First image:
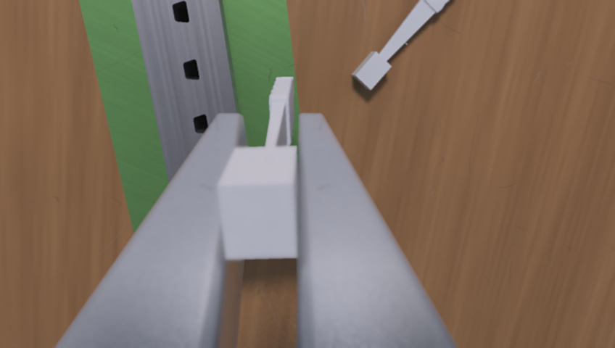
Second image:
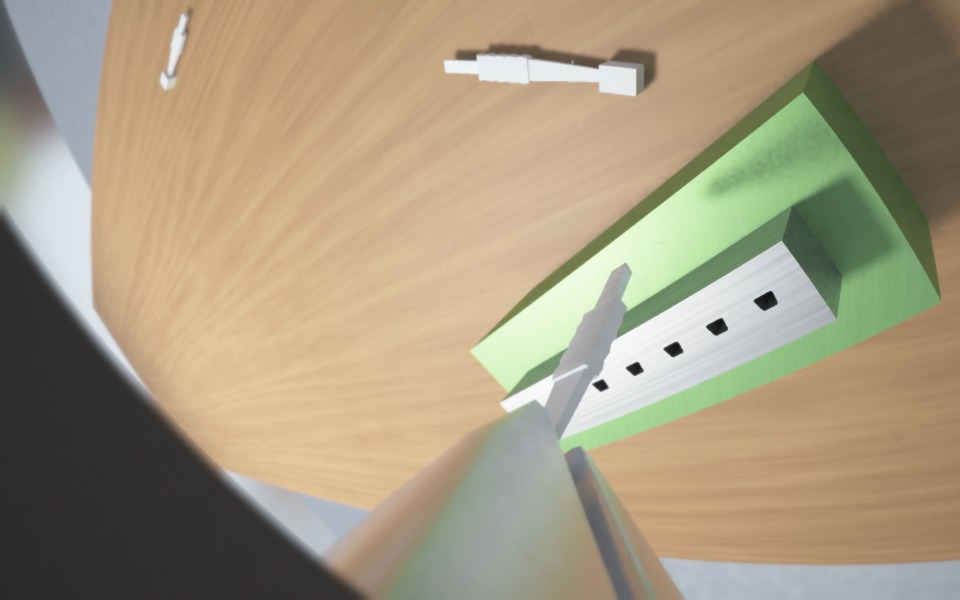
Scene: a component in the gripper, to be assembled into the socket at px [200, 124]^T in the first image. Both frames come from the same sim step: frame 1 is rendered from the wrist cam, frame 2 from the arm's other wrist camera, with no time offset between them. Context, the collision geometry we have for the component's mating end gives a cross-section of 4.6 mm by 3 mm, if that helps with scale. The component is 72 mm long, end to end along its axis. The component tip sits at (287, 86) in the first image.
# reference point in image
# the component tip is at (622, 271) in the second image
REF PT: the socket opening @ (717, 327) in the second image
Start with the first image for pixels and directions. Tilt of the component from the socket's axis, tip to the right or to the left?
right

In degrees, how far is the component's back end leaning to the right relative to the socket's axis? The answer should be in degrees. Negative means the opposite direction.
-6

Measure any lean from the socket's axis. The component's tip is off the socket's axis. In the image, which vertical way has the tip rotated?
Up

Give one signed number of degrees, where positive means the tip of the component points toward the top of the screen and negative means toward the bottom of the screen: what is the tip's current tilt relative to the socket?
7

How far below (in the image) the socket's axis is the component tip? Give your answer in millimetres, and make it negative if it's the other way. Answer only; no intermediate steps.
-10

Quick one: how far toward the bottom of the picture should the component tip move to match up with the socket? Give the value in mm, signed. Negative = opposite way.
10

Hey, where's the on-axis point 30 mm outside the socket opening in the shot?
(182, 147)

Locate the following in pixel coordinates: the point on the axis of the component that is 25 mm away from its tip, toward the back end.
(282, 110)

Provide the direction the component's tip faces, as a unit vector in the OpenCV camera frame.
[0.00, -0.37, 0.93]

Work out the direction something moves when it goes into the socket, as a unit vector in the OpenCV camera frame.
[-0.11, -0.25, 0.96]

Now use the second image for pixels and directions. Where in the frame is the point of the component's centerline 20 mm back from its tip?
(597, 328)

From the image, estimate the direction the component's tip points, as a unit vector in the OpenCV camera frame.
[0.43, -0.57, 0.70]

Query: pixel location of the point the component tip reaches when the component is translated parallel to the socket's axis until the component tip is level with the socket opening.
(629, 262)

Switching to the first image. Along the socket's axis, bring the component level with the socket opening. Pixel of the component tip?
(286, 85)
